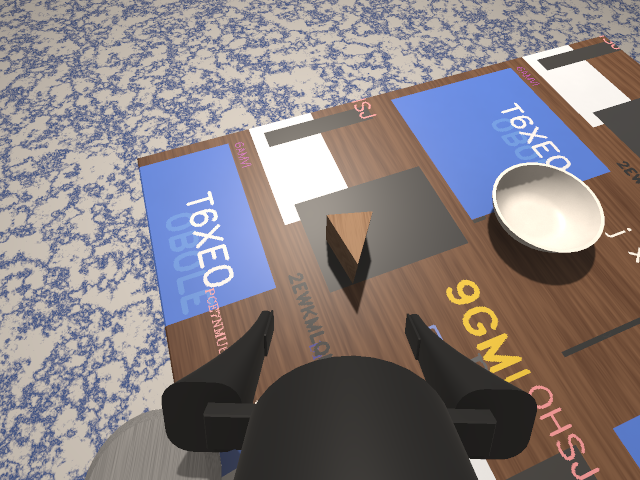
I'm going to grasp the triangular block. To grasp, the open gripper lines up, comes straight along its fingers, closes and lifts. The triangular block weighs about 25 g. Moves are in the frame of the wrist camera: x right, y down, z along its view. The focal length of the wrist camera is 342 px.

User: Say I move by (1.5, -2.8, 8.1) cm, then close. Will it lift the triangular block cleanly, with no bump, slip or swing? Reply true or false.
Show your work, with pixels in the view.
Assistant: Open fingertips: (307, 258) and (398, 260)
Their height above the table: 5.1 cm
Way in: clear.
Between the pads: nothing. They close 0.5 cm short of it.
Answer: false
